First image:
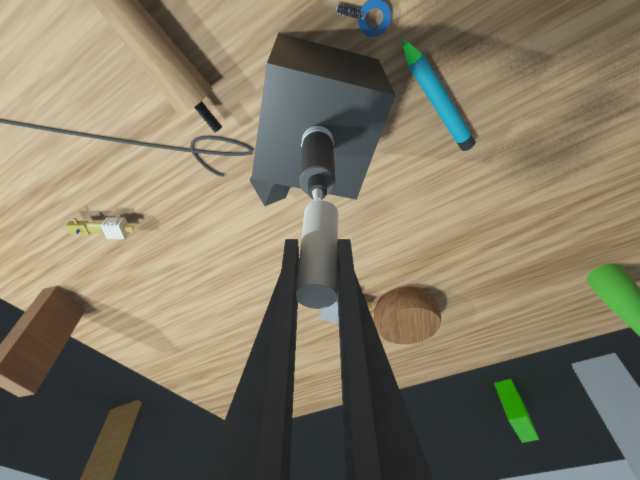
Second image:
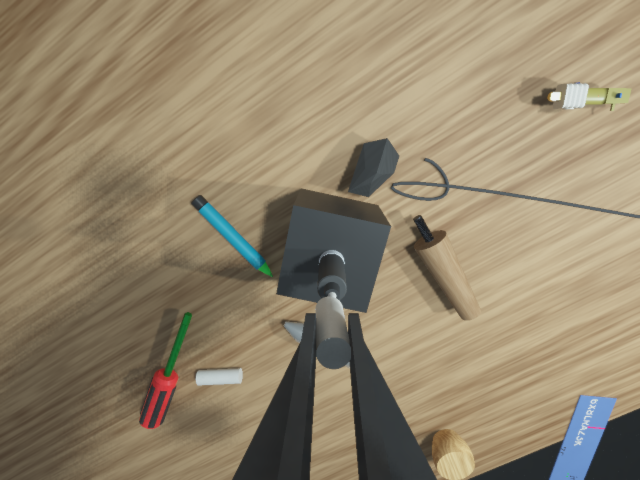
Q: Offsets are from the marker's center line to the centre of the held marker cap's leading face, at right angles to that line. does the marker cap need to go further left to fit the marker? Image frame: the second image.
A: no
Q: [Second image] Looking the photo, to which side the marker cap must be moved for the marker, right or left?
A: Right
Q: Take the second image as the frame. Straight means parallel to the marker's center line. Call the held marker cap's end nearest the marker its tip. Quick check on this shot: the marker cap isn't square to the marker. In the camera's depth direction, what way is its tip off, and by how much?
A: Away from the camera, 5°
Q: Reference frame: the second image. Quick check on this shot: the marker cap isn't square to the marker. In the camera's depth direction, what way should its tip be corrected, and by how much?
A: Toward the camera, 5°
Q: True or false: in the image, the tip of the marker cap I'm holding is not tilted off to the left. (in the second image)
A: False
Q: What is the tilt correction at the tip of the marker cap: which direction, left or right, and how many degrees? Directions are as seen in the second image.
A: Right, 3°
